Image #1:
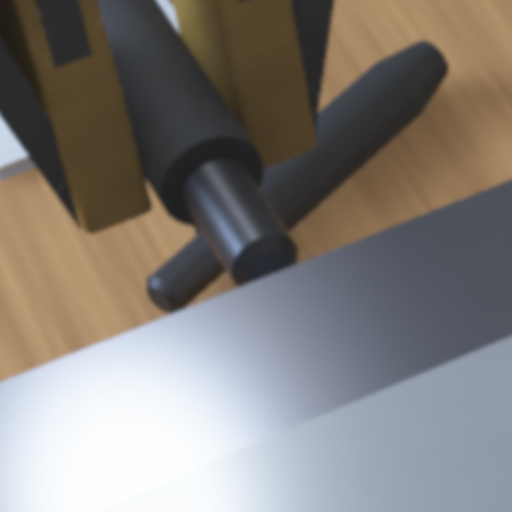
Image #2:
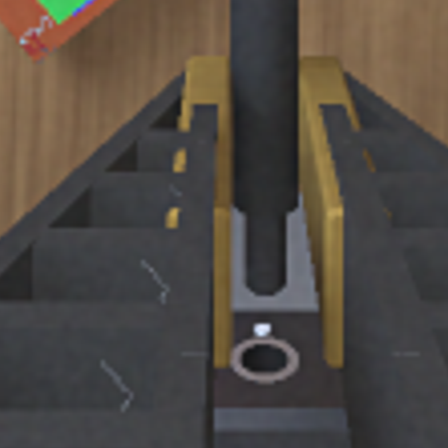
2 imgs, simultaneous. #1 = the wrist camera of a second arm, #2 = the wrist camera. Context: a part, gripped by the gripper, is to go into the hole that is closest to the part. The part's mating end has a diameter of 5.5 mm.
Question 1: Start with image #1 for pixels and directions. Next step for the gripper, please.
It's lined up and straight, so guide it straight in.
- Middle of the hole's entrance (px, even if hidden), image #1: (318, 351)
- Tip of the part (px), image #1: (269, 270)
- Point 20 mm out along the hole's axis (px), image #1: (212, 185)
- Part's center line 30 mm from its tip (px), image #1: (122, 42)
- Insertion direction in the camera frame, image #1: [0.49, 0.70, -0.53]
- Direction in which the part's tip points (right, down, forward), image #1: [0.49, 0.69, -0.53]
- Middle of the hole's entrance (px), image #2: (264, 359)
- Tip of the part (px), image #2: (265, 288)
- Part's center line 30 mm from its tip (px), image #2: (264, 52)
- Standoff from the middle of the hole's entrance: 9.2 mm
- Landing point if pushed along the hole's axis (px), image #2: (265, 360)
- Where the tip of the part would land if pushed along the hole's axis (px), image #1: (320, 349)

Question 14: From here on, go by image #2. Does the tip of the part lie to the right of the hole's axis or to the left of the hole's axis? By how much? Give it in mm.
Right, 0.2 mm
